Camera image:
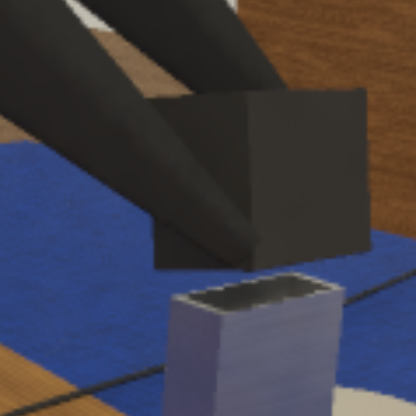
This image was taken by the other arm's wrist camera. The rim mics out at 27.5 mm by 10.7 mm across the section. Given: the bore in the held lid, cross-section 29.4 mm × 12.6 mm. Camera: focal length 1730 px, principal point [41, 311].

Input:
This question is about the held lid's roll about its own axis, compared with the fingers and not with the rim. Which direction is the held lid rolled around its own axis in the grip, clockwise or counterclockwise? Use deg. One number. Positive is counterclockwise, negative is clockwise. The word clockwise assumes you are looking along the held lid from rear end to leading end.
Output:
-14
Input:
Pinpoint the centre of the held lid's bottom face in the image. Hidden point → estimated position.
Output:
[266, 261]
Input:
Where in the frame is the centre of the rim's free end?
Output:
[259, 292]
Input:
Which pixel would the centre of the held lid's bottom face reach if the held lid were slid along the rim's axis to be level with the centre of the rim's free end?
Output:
[262, 299]
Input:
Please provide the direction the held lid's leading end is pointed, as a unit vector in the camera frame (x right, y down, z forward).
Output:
[0.05, 0.99, 0.10]
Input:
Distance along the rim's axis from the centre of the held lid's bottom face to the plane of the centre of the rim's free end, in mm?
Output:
5.9 mm
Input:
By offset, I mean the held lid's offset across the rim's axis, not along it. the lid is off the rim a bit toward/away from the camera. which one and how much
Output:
toward, 3.7 mm
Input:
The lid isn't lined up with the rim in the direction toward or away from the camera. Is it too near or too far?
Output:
Too near
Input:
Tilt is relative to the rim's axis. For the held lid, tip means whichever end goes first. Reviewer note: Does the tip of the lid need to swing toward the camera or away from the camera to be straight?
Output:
The tip needs to swing 10° away from the camera.
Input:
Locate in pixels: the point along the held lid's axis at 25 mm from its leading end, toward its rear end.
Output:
[259, 93]
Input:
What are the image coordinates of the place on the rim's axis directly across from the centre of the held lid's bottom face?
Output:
[262, 254]
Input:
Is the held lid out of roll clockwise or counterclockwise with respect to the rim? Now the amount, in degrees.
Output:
counterclockwise, 10 deg
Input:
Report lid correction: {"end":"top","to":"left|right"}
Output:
{"end":"top","to":"right"}
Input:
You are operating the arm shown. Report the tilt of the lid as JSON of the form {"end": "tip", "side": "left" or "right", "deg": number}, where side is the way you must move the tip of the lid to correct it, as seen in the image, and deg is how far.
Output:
{"end": "tip", "side": "left", "deg": 7}
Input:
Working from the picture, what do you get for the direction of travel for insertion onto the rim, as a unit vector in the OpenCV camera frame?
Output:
[-0.05, 0.96, 0.29]
